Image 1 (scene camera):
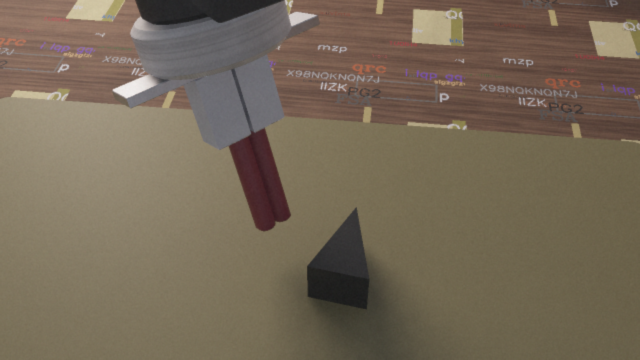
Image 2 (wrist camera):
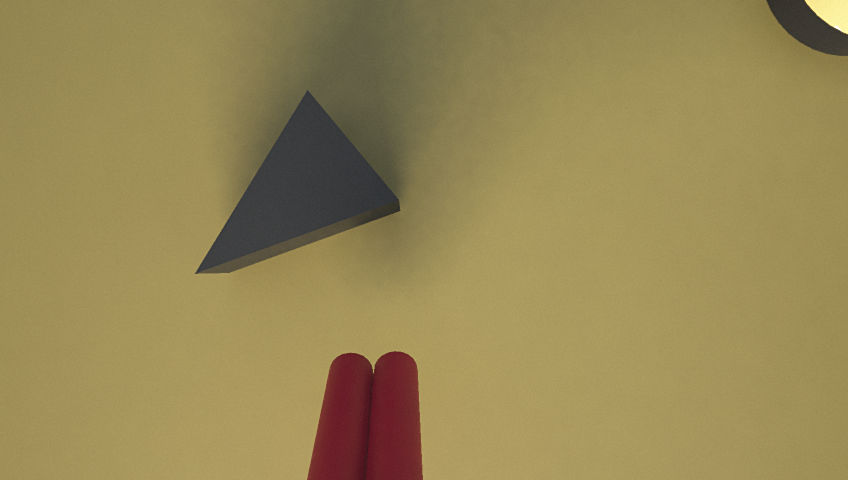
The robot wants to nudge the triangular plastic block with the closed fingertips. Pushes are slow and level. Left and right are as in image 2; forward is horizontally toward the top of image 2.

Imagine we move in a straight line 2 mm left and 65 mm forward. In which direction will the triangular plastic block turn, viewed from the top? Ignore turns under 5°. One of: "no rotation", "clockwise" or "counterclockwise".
counterclockwise

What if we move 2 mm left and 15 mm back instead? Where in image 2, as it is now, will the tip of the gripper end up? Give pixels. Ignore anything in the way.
(366, 431)

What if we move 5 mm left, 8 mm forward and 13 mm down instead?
(358, 339)
